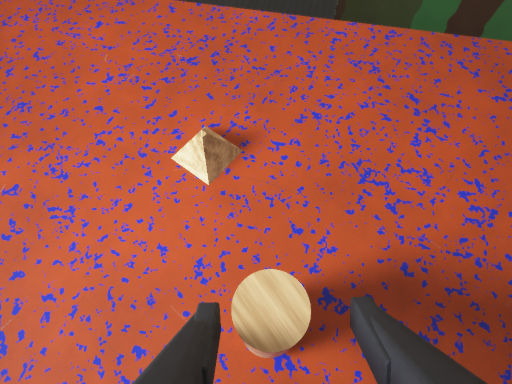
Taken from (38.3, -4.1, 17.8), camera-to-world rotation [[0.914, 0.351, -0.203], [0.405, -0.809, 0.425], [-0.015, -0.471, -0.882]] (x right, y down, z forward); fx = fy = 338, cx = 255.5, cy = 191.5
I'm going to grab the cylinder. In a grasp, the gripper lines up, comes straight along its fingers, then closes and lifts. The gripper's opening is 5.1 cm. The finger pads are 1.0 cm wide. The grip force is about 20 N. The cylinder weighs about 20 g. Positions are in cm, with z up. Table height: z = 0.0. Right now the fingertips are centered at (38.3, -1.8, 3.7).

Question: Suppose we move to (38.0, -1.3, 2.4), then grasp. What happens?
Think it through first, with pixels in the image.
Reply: Open fingertips: (222, 307) and (338, 302)
Their height above the table: 2.4 cm
Way in: clear.
The fingers overlap it by 3.5 cm from their tips.
Width at the pads: 2.7 cm
Once gripped, the pads press on it head-on.
Weight: about 20 g
Center of mass: (269, 318)
The pads can hold that.
Answer: It's held firmly, and lifts cleanly.

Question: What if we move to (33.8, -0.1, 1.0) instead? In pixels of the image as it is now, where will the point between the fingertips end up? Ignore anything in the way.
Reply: (213, 253)

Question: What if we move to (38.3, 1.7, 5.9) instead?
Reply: (321, 216)

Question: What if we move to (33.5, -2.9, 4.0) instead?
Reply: (164, 287)

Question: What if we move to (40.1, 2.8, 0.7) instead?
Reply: (346, 251)
